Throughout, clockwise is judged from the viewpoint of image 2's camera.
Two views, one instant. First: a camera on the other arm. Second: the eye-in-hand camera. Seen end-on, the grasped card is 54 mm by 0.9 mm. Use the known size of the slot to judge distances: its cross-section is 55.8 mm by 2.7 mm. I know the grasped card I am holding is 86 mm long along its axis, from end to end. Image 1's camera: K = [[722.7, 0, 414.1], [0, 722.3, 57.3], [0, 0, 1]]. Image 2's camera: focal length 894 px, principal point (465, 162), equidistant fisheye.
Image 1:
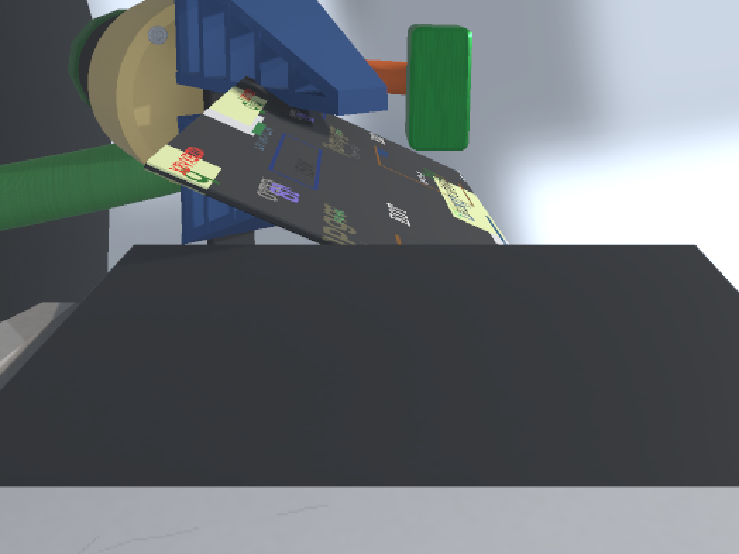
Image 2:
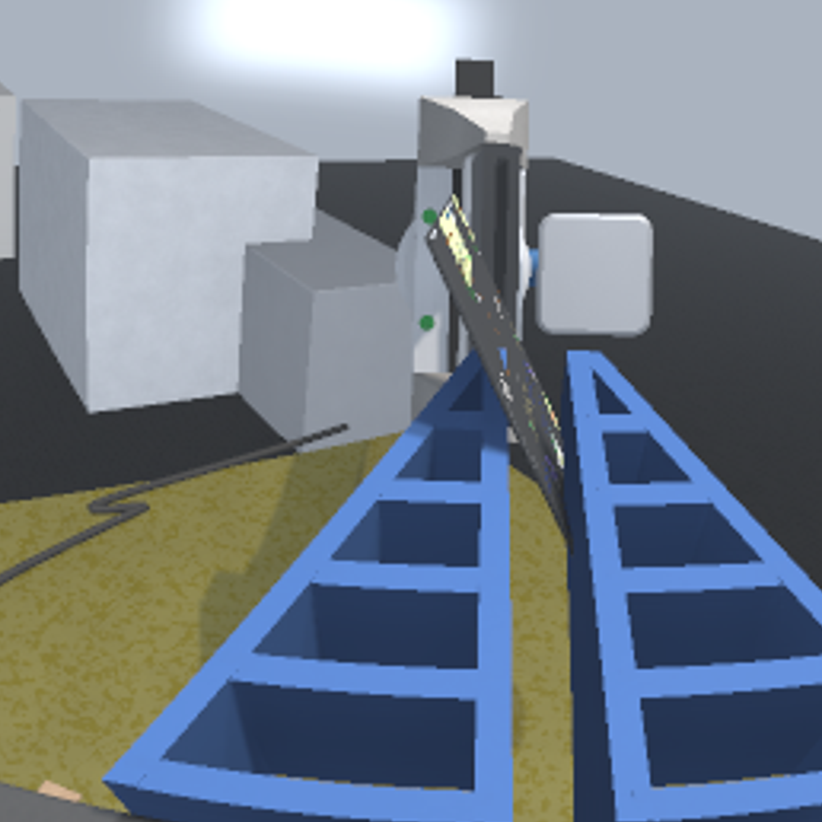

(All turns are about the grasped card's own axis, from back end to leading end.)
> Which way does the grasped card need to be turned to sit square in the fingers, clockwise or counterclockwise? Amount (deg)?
Clockwise, 26°

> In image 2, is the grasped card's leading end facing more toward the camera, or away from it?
Away

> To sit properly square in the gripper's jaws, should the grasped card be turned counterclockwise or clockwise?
Clockwise
